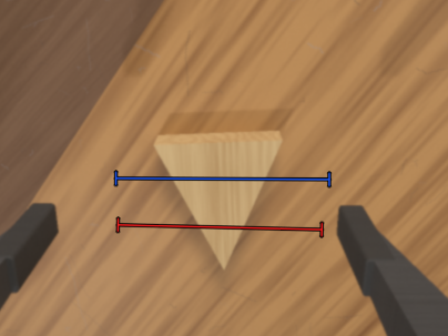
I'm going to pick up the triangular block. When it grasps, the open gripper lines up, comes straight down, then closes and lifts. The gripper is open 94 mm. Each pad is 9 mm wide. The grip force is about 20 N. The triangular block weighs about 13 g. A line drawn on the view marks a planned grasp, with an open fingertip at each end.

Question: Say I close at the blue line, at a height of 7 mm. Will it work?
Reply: Yes.
